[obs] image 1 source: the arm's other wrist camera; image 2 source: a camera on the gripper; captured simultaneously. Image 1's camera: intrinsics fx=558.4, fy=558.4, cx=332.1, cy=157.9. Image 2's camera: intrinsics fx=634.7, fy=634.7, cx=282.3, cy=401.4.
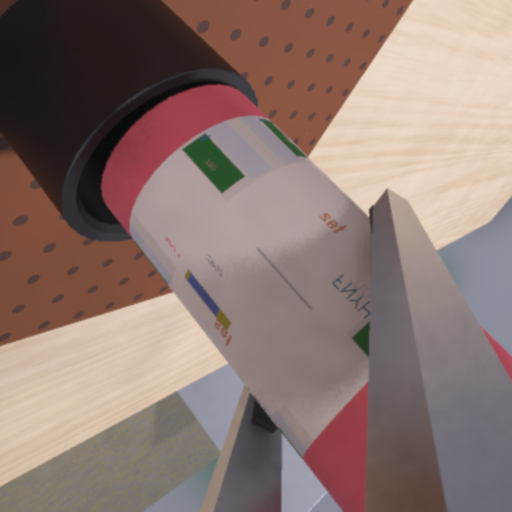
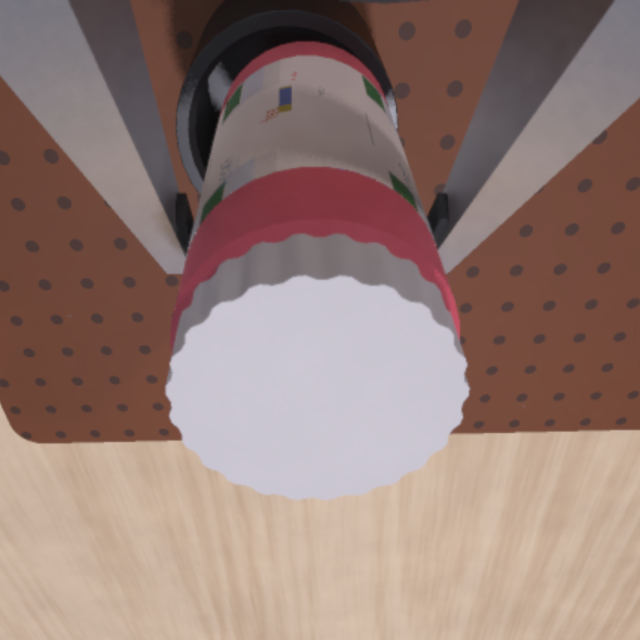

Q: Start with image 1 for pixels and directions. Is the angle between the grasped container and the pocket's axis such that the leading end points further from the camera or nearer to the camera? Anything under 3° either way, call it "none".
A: none
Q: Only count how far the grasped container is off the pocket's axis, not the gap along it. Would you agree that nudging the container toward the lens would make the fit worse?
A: Yes
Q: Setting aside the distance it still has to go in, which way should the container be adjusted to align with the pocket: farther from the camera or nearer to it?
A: Farther
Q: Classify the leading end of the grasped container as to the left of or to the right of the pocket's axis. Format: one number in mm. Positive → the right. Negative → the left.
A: 4
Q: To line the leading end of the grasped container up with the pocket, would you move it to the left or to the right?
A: Left
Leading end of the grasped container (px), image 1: (179, 150)
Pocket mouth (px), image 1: (172, 161)
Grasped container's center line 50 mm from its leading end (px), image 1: (285, 269)
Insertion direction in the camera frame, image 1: [-0.68, -0.63, 0.38]
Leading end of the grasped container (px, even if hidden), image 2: (304, 134)
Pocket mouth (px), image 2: (286, 137)
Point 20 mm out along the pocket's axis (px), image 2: (287, 164)
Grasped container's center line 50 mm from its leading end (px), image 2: (307, 209)
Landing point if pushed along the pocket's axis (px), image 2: (304, 133)
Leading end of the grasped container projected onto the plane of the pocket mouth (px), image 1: (176, 147)
